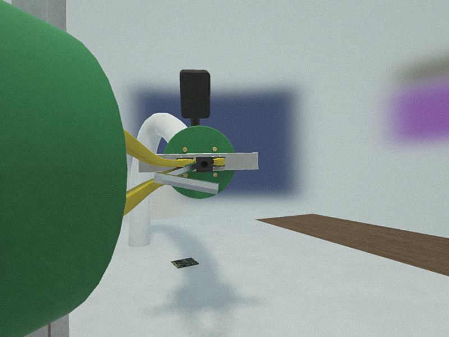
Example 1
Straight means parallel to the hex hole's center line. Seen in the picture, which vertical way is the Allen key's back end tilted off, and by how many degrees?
Down, 4.0°
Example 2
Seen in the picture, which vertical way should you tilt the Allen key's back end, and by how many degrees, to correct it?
Up, 4.0°
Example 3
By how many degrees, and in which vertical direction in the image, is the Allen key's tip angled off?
4.0° up
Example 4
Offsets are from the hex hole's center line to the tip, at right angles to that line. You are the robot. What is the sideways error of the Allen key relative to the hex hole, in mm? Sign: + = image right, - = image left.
-6.5 mm
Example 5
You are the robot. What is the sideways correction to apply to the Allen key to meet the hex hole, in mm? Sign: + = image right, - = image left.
+6.5 mm
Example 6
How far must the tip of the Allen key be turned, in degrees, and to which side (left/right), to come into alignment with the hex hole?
9.2 degrees, left
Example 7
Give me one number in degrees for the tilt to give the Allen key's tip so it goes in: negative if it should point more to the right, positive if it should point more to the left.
+9.2°
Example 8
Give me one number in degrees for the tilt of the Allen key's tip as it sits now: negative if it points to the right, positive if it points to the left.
-9.2°
